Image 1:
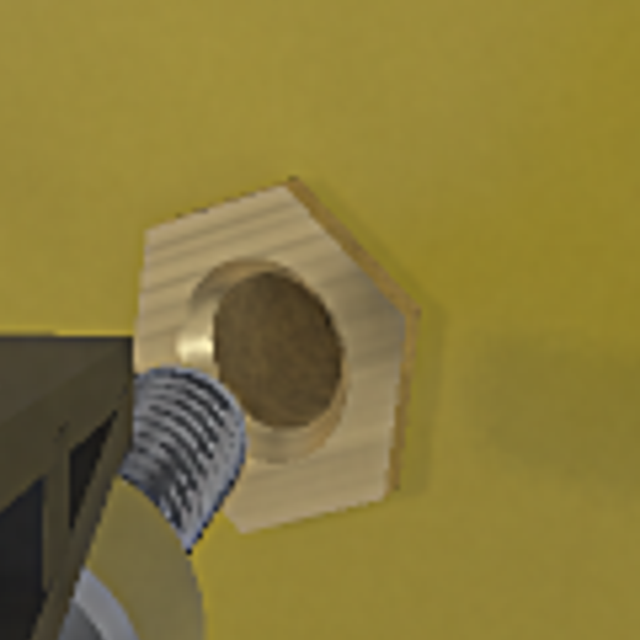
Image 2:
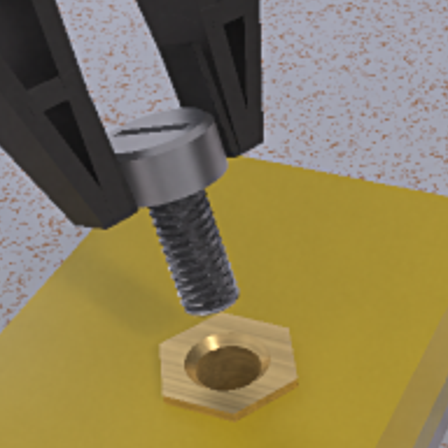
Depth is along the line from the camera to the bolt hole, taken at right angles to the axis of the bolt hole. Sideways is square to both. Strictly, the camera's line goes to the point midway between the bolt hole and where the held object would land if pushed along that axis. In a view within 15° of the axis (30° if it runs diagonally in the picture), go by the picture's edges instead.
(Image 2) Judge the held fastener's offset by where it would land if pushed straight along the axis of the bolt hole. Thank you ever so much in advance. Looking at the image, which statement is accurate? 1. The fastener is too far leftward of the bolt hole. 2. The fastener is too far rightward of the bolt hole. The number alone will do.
1
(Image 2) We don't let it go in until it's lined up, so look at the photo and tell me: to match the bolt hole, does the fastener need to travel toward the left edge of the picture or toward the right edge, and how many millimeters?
Toward the right edge, 1 mm
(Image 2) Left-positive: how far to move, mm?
-1 mm
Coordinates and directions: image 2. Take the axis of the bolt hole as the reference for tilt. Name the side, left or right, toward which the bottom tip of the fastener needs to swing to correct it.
left
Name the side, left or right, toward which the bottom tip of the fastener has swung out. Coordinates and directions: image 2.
right
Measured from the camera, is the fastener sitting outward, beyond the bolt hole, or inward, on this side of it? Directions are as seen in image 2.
Outward
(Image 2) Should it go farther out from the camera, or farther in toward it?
Farther in toward the camera, 2 mm.
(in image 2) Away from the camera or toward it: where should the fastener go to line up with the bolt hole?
Toward it
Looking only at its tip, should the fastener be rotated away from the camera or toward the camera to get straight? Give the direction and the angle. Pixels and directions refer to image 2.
Away from the camera, 14.6°
